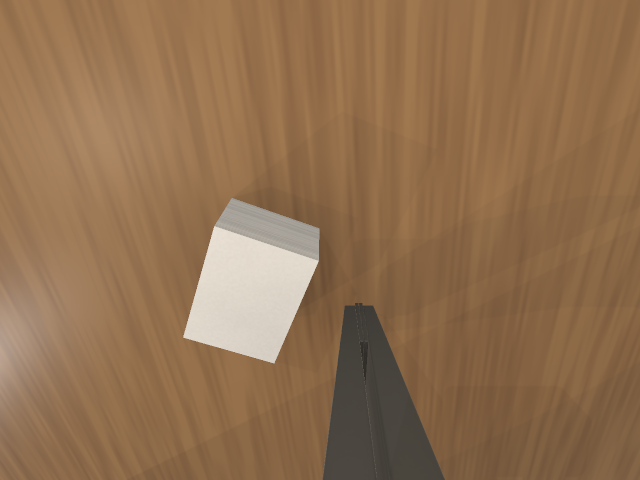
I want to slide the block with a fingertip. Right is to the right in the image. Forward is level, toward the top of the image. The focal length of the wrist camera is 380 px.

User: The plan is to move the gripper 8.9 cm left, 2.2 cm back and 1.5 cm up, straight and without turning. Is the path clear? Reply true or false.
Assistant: false
